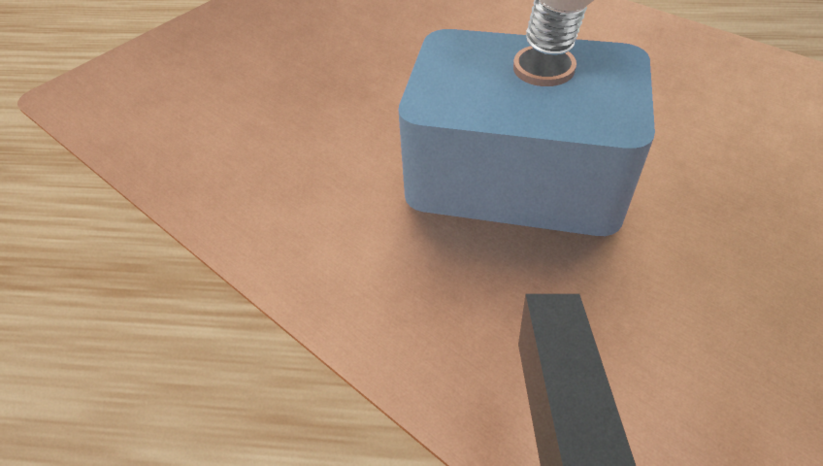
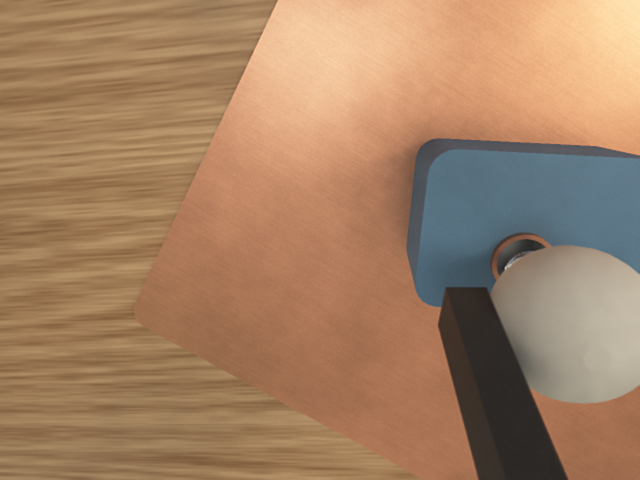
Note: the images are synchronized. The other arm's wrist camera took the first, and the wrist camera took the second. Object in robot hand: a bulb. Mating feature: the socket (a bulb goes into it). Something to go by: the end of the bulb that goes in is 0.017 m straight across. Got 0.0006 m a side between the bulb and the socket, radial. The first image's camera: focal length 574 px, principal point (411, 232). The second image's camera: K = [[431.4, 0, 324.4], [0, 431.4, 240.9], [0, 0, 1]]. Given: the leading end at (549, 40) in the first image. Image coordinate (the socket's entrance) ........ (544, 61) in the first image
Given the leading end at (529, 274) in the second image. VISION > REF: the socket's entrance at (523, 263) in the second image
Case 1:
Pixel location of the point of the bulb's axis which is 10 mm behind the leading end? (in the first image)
(557, 14)
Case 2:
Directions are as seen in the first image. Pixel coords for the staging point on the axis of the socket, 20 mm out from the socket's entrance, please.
(553, 7)
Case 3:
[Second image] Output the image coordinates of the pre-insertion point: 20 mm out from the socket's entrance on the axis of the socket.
(545, 287)
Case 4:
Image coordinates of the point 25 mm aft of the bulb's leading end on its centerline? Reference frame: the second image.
(551, 301)
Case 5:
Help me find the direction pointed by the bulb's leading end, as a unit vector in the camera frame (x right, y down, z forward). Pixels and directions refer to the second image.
[0.21, -0.23, 0.95]
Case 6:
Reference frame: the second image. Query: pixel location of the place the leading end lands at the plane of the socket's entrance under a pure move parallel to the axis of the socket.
(521, 265)
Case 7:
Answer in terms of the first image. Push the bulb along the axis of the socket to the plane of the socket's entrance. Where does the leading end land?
(546, 60)
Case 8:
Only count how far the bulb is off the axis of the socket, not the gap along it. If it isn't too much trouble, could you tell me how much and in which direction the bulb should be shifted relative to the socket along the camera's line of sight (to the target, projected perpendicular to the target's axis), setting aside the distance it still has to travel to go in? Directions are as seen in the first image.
1 mm toward the camera
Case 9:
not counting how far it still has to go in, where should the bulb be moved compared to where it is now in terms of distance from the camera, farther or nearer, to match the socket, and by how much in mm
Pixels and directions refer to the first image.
nearer, 1 mm
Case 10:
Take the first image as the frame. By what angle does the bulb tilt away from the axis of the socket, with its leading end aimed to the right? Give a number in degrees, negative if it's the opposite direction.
-7
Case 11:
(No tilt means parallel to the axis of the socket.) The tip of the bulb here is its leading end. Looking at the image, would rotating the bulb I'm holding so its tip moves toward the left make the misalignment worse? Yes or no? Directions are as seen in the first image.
Yes
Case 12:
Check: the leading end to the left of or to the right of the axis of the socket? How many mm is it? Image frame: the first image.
0 mm
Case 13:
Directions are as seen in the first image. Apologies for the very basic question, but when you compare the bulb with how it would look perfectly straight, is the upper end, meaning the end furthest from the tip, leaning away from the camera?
No
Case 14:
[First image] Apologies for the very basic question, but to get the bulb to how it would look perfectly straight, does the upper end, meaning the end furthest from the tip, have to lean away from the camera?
Yes
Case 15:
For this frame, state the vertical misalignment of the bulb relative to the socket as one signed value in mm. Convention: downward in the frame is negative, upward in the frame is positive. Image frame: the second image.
-1 mm
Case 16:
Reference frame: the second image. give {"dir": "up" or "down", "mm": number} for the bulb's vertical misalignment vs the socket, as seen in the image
{"dir": "down", "mm": 1}
